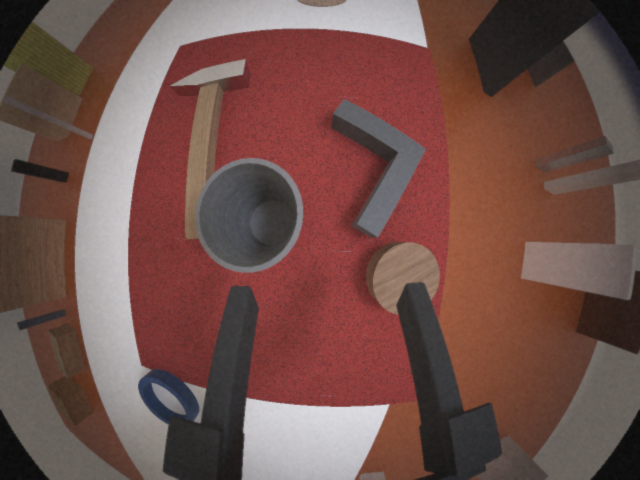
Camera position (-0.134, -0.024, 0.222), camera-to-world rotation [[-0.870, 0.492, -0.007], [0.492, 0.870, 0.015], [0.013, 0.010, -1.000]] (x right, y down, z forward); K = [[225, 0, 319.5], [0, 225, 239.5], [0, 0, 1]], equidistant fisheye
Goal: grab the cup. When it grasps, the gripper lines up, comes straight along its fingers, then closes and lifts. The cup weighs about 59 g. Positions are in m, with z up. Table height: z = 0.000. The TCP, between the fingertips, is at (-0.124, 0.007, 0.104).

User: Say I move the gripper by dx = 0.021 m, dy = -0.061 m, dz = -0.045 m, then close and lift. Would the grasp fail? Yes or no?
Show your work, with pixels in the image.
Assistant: Open fingertips: (212, 225) and (314, 222)
Their height above the table: 0.059 m
Way in: clear.
The fingers overlap it by 0.044 m from their tips.
Width at the pads: 0.068 m
Once gripped, the pads press on it about 10° from head-on.
Weight: about 59 g
Center of mass: (262, 219)
The pads can hold that.
Answer: No

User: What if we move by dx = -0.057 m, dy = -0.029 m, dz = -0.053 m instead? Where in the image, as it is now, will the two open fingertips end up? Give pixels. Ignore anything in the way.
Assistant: (318, 210) and (416, 211)

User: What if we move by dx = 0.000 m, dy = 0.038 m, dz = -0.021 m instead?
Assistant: (294, 336) and (410, 329)

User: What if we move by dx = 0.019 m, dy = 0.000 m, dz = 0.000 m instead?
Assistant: (229, 310) and (370, 311)

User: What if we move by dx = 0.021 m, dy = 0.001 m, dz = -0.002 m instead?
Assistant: (230, 311) and (368, 312)

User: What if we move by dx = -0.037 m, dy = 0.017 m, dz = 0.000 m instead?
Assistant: (330, 290) and (457, 282)

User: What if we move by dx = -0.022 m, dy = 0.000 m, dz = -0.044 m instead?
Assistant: (297, 267) and (402, 264)

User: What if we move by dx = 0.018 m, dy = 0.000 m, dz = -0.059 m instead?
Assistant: (256, 288) and (354, 287)

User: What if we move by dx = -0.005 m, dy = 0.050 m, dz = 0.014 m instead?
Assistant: (309, 374) and (445, 359)
